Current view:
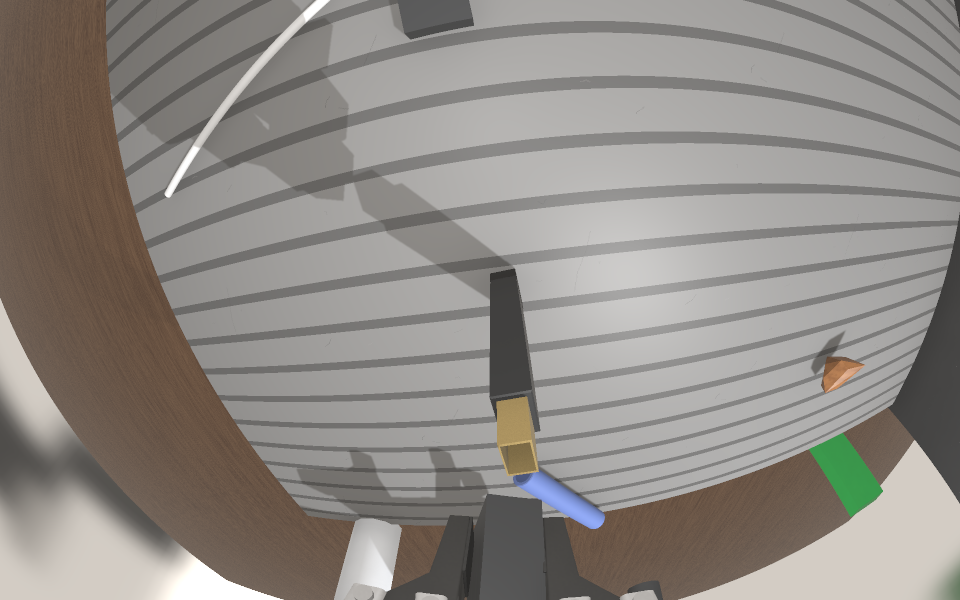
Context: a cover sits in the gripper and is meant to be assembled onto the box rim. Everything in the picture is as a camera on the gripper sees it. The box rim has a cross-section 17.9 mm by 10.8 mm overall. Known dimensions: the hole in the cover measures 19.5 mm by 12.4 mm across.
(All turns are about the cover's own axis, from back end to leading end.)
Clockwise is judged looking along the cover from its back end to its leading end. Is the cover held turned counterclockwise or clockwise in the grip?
Clockwise
